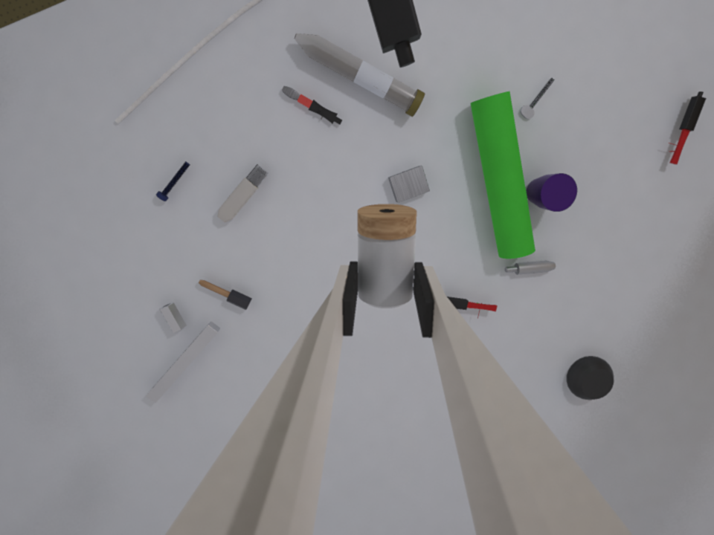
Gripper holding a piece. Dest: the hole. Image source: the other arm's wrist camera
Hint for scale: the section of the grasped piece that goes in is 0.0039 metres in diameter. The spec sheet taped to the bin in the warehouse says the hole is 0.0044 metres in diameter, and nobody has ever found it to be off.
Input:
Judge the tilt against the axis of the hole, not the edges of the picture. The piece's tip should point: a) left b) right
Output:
a
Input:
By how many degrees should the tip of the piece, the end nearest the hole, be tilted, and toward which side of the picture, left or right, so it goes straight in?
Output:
18.8° to the left
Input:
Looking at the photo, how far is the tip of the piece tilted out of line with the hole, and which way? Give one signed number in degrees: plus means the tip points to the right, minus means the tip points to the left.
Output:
18.8°
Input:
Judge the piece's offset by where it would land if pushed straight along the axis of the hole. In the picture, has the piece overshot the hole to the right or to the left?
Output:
It has overshot to the right.
